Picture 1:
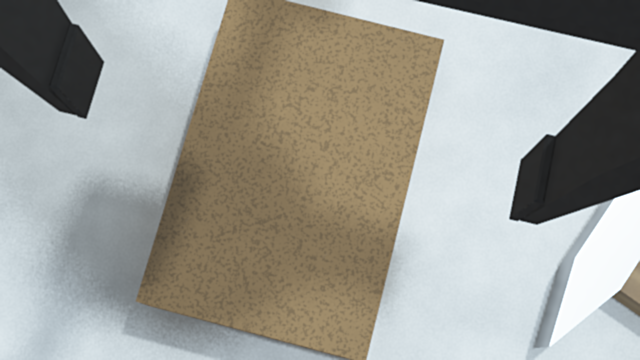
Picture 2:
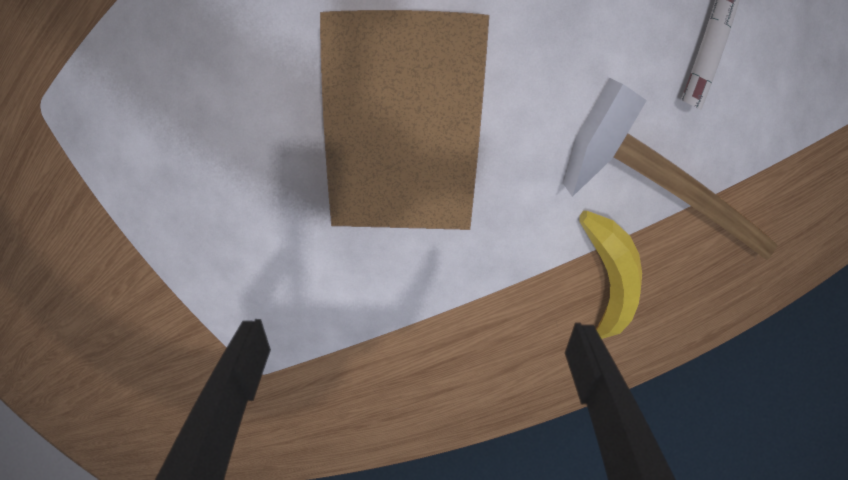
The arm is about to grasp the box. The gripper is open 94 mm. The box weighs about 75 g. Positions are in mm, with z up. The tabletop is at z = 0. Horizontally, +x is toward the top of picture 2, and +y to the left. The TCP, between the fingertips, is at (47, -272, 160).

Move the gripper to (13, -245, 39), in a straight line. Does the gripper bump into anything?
No.
